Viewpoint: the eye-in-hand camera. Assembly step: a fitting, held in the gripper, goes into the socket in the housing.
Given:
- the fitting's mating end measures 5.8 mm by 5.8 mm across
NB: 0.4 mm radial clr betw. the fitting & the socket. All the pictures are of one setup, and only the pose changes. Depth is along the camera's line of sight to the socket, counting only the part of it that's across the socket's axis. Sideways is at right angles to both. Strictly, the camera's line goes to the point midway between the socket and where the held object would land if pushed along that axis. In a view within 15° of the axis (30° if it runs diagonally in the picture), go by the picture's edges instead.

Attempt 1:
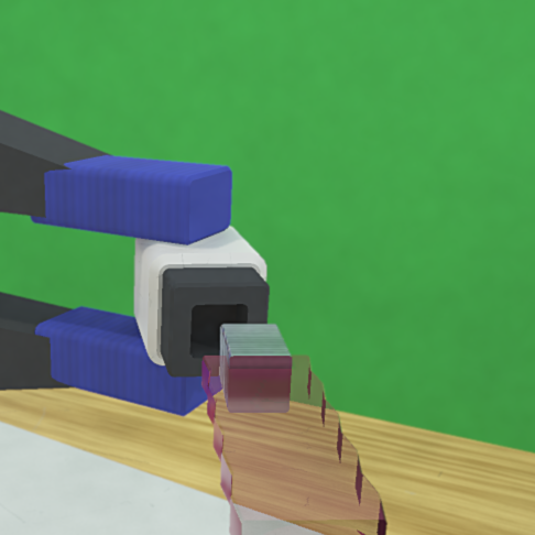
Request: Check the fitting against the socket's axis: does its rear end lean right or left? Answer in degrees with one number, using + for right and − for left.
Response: -5
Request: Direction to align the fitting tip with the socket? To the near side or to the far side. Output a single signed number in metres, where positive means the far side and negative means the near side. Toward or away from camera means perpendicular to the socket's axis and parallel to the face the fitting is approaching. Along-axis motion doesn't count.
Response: 0.001
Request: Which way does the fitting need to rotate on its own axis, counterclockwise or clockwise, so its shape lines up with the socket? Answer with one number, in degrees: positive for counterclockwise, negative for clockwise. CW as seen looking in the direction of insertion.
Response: -1

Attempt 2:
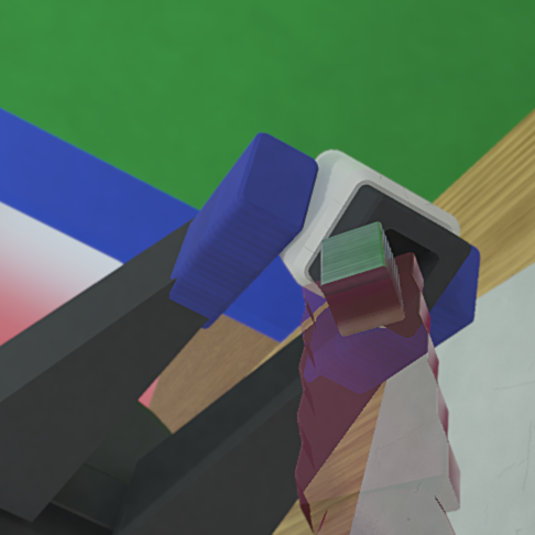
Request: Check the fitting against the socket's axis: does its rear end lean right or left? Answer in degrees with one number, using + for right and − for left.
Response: -11
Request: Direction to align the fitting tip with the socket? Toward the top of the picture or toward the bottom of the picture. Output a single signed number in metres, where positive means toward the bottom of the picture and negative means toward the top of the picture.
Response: 0.003
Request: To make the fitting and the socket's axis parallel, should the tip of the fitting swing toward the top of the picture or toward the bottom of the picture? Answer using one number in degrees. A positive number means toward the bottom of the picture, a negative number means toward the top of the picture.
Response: 14

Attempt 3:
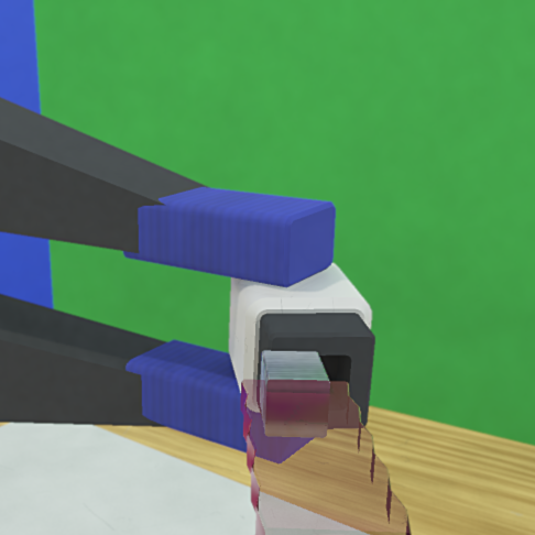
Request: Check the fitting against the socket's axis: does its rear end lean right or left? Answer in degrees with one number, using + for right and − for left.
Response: -2
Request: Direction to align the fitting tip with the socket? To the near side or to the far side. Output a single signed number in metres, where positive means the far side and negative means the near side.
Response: 0.004
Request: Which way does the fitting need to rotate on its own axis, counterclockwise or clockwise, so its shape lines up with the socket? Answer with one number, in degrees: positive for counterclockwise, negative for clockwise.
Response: 0
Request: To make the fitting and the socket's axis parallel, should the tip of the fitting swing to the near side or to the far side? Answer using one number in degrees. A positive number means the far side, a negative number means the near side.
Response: -5
